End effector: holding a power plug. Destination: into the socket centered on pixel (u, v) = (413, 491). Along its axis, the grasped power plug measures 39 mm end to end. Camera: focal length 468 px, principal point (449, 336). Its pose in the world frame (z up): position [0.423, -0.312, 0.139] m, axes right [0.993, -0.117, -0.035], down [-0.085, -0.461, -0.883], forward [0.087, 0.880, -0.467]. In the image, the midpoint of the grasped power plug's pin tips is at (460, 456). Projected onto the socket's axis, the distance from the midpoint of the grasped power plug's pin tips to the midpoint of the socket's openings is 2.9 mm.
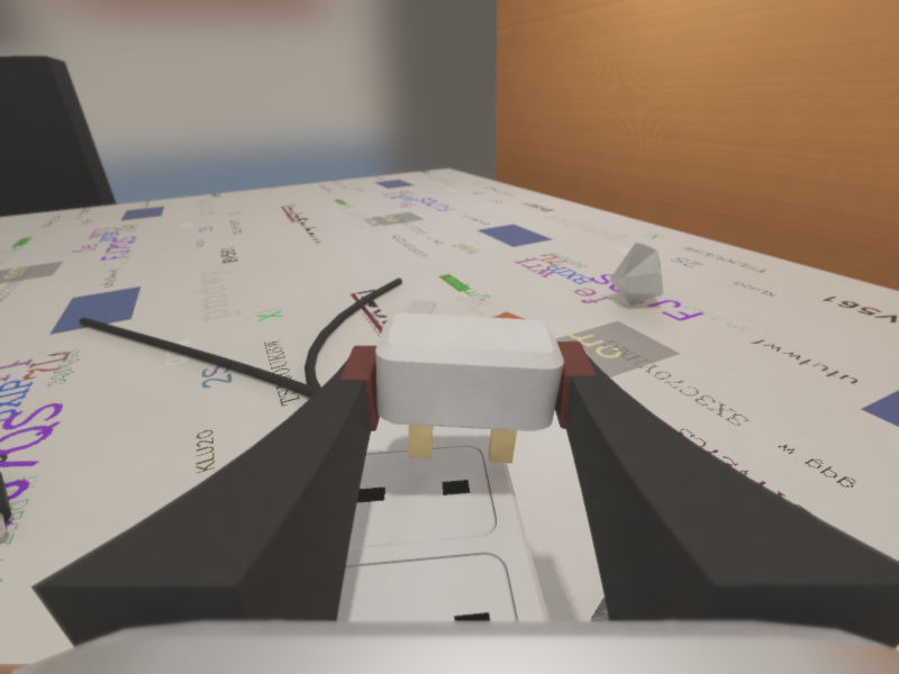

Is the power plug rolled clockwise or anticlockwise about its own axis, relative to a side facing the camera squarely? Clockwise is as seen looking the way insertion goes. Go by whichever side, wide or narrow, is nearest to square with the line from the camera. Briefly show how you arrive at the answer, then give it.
Across its bottom, its midline runs from (408, 454) to (511, 459)
Square to the camera, that would run from (409, 452) to (511, 461)
So it's rolled about 3° anticlockwise
=> Anticlockwise
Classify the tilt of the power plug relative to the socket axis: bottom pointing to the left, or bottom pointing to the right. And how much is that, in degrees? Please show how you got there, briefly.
Bottom at (460, 456)
30 mm back along its center line: (467, 363)
If it were straight, that would be at (457, 363)
The difference has a component of 10.5 px to the right
At about 4.07 px/mm, that's 10.5 / 4.07 = 2.6 mm
Its rear end leans asin(2.6 / 30) = 5° that way, so its bottom points to the left
=> 5° left
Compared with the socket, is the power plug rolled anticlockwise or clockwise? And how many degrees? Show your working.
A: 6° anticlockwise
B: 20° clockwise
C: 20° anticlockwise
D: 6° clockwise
Across its bottom, its midline runs from (408, 454) to (511, 459)
Matched to the socket, that would run from (408, 457) to (510, 456)
So it's rolled about 6° clockwise
=> D
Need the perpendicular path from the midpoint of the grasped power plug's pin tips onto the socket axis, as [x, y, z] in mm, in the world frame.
[-13.3, -7.7, 0.0]
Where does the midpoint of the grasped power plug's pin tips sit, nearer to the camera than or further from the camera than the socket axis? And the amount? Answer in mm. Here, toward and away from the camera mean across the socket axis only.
8.4 mm further
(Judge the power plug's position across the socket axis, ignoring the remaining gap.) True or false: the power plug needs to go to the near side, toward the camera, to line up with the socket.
True
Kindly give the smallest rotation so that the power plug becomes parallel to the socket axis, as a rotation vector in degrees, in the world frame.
[0, -5, 0]
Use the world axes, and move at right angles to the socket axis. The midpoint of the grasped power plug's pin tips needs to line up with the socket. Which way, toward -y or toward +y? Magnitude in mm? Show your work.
Move to the right ≈ -12.9 mm, along [1.00, -0.05, 0.00]
Move further from the camera ≈ -8.4 mm, along [0.05, 1.00, 0.00]
y: -12.9 × -0.05 + -8.4 × 1.0 = -7.8 mm
=> 7.8 mm -y
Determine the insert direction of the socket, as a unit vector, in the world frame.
[0.00, 0.00, -1.00]
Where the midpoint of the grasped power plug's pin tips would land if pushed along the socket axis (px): (460, 464)
